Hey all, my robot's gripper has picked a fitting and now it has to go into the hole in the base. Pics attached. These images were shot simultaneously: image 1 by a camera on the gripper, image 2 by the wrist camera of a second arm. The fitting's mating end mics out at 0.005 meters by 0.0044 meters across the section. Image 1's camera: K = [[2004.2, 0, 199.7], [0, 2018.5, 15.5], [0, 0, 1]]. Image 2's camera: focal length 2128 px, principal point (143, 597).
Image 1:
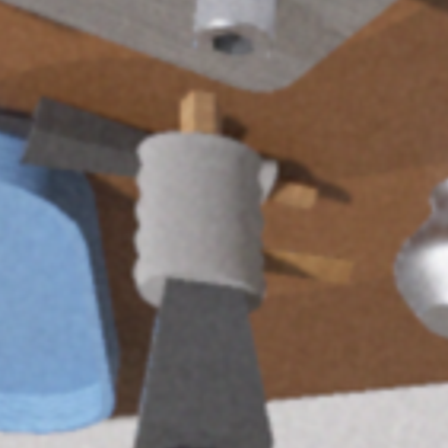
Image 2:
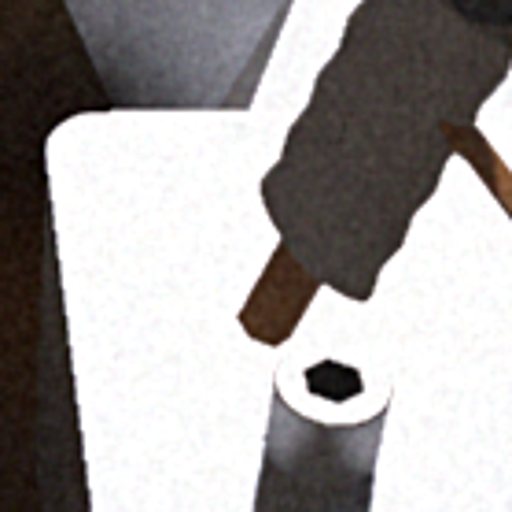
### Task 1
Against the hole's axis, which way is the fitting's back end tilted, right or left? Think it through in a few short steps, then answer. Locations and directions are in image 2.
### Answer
Leading end at (262, 329)
20 mm back along its center line: (380, 123)
If it were straight, that would be at (294, 122)
The difference has a component of 85.0 px right
At about 13.97 px/mm, that's 85.0 / 13.97 = 6.1 mm
Its back end leans asin(6.1 / 20) = 18° that way, so its leading end points left
=> right

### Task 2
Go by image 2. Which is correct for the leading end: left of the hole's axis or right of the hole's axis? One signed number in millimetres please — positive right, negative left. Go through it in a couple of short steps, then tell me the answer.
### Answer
Leading end at (262, 329), hole at (333, 381)
Gap along the axis ≈ 5.5 mm
Pushed straight in, it lands at (254, 380)
Its miss has a component of 78.4 px left
Scale that way ≈ 12.45 px/mm
Offset = 78.4 / 12.45 = 6.3 mm
=> -6.3

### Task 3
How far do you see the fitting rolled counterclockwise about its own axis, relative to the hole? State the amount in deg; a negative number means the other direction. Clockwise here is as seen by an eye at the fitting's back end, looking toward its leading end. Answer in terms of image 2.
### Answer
18

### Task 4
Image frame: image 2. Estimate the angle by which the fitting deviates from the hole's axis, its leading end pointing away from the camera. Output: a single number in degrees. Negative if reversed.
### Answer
-9
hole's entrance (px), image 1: (232, 44)
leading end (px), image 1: (200, 104)
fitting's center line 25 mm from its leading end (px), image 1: (200, 251)
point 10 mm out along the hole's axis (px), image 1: (224, 116)
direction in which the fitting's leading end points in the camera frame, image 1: [0.00, -0.63, 0.78]
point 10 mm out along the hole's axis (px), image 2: (352, 287)
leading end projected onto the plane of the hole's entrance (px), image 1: (205, 65)

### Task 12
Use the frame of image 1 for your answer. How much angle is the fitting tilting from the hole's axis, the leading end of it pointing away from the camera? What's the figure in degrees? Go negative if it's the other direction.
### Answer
19

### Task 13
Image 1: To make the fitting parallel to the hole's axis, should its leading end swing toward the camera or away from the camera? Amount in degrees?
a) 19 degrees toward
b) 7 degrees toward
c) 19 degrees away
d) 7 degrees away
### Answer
a
